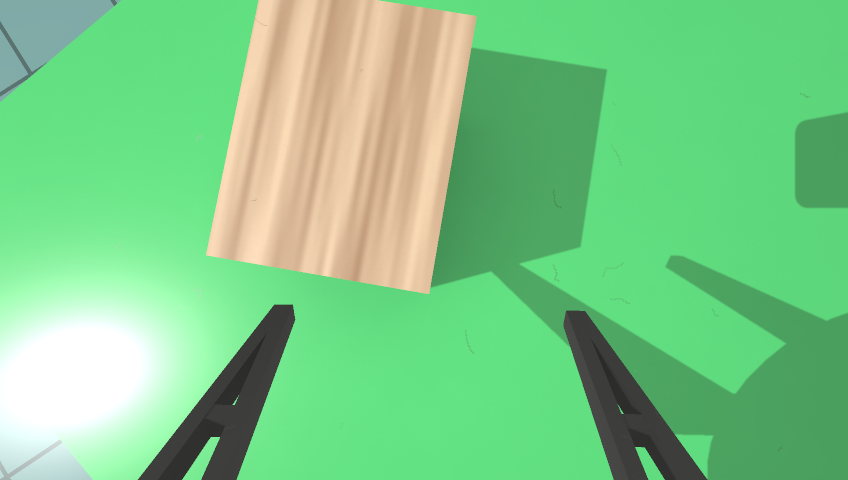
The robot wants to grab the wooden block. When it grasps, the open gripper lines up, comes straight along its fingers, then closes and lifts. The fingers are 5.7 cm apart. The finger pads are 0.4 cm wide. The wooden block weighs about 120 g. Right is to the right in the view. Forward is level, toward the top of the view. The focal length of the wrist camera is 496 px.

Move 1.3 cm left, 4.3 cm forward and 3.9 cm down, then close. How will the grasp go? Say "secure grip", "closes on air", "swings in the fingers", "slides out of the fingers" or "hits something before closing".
hits something before closing
